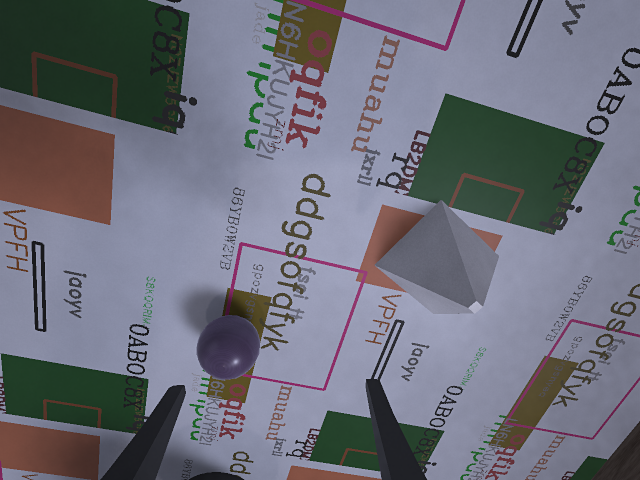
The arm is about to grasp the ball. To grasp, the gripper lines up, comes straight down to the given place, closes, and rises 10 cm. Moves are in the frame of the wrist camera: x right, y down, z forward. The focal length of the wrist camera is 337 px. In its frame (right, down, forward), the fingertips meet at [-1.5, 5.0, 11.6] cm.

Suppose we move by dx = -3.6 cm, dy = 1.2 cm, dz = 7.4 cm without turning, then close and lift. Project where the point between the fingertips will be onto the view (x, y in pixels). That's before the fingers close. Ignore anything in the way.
[228, 351]

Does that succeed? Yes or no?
Yes
